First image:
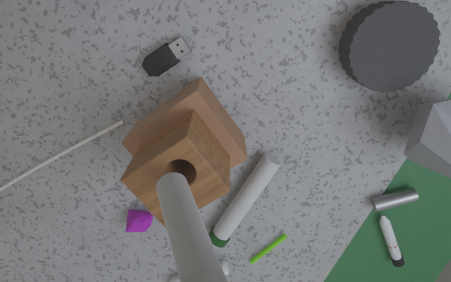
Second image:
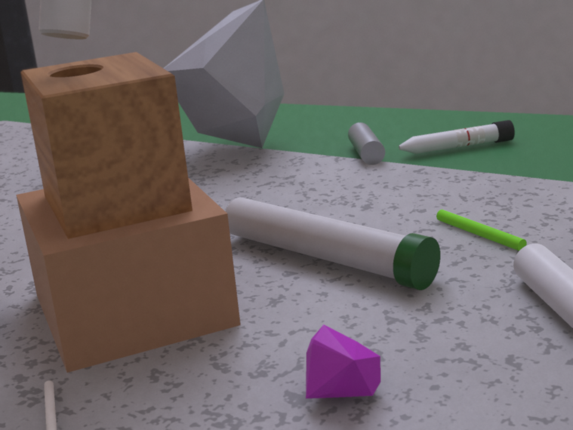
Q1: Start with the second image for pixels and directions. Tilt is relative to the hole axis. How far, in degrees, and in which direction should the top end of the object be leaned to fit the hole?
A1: 13° to the left

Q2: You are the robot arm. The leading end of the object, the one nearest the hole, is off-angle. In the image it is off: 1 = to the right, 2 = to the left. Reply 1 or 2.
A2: 2

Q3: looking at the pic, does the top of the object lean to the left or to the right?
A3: right

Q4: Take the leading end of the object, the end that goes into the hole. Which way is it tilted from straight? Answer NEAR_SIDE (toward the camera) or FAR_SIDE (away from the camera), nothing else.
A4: NEAR_SIDE

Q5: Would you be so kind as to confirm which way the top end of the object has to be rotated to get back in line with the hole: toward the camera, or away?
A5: Toward

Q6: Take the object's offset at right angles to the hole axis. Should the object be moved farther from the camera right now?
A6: Yes

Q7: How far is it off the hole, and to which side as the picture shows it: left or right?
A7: 2 mm to the left
